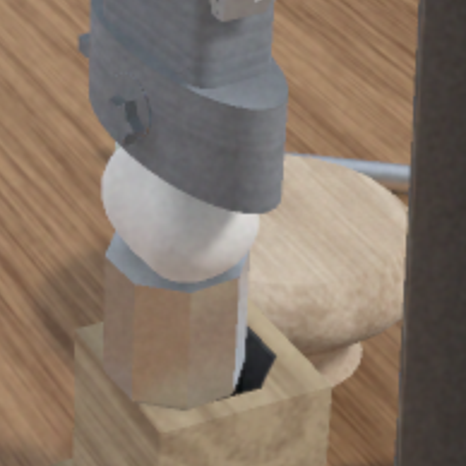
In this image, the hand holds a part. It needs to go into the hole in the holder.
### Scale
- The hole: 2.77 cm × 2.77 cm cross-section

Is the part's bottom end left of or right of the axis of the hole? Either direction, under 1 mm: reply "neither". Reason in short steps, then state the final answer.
Tip at (173, 369), hole at (200, 357)
Gap along the axis ≈ 0.3 mm
Pushed straight in, it lands at (173, 370)
Its miss has a component of 26.5 px left
Scale that way ≈ 4.91 px/mm
Offset = 26.5 / 4.91 = 5.4 mm
Final answer: left

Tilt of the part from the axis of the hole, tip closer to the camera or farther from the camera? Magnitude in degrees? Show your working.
If it were straight, the part would be seen about 54° from end-on
It's seen about 53° from end-on
Its tail end leans 54 - 53 = 1° closer to the camera, so its tip points farther from the camera
Final answer: farther, 1°

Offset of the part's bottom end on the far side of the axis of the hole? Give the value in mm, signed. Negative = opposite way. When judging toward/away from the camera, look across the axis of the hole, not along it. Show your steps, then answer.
Tip at (173, 369), hole at (200, 357)
Gap along the axis ≈ 0.3 mm
Pushed straight in, it lands at (173, 370)
Its miss has a component of 14.9 px closer to the camera
Scale that way ≈ 2.88 px/mm
Offset = 14.9 / 2.88 = 5.2 mm
Final answer: -5.2

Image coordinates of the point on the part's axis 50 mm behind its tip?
(180, 164)

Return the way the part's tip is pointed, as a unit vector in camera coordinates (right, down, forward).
[0.06, 0.85, 0.52]

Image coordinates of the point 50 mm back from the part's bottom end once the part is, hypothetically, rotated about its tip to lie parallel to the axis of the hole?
(181, 162)
